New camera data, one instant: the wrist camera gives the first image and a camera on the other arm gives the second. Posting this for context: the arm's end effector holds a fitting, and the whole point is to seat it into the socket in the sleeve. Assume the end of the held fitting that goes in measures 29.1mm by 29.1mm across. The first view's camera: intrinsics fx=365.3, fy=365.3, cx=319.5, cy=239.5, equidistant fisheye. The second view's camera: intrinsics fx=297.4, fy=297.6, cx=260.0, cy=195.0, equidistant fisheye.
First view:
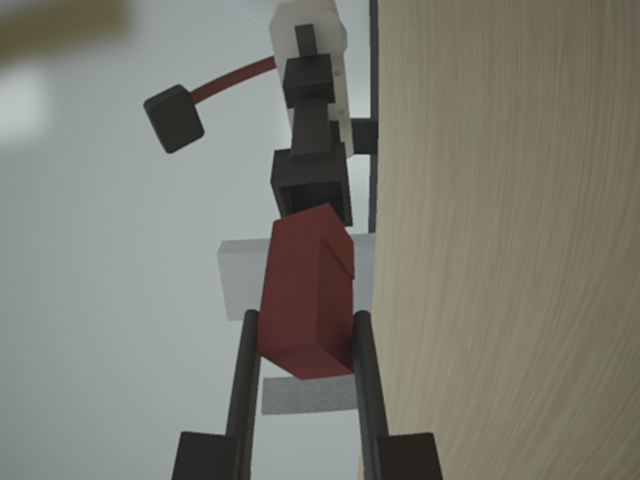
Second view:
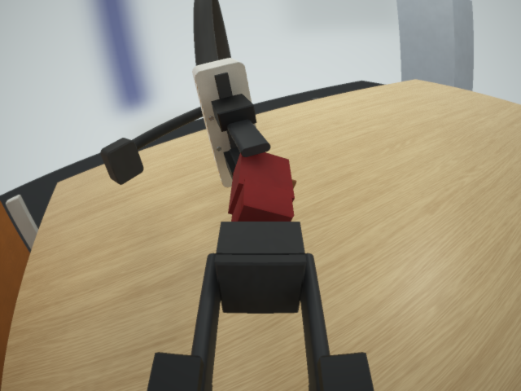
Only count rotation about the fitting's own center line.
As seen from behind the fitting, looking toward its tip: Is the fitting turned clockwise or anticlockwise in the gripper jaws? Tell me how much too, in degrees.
27.9° anticlockwise
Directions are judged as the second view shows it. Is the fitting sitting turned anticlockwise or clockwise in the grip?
Clockwise
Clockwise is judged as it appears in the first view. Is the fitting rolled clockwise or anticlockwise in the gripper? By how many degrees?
27.9° anticlockwise
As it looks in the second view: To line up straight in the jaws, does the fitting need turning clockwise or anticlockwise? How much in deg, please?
27.9° anticlockwise
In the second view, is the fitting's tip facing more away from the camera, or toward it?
Toward
